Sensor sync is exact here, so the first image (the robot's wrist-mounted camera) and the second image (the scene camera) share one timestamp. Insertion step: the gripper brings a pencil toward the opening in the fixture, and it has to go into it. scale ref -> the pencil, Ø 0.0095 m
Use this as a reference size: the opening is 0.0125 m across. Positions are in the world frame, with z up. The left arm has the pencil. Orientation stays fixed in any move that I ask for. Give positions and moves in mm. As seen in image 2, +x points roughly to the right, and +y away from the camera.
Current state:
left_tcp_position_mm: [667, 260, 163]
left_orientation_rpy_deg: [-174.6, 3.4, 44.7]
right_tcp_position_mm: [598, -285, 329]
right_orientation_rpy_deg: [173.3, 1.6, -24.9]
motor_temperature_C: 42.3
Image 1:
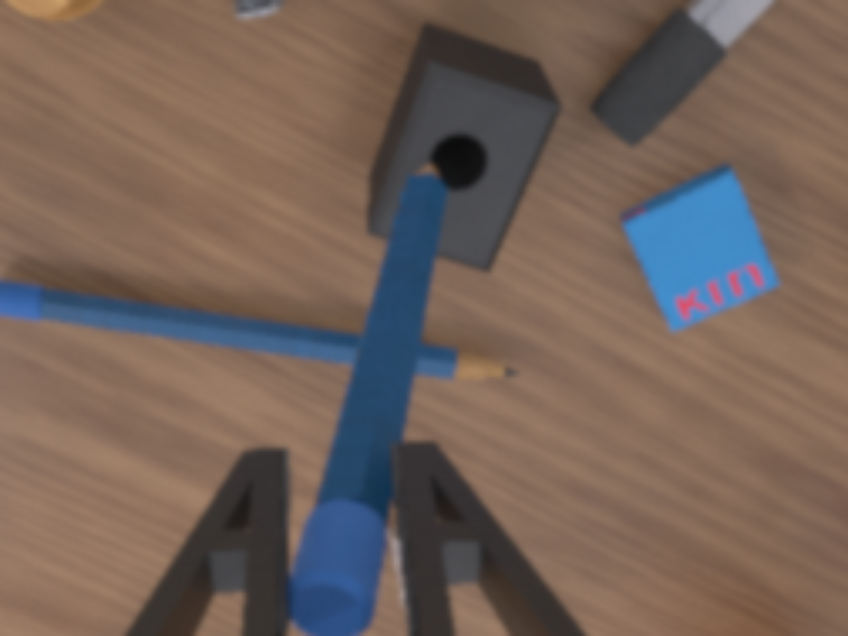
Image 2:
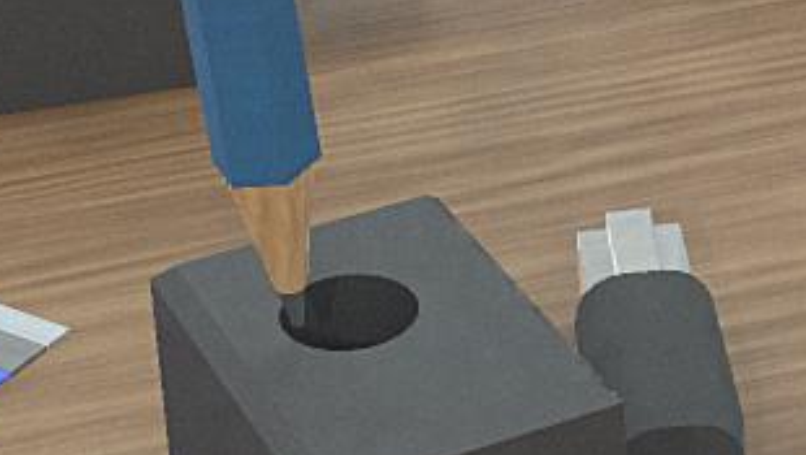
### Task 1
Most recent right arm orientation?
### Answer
[173.3, 1.6, -24.9]
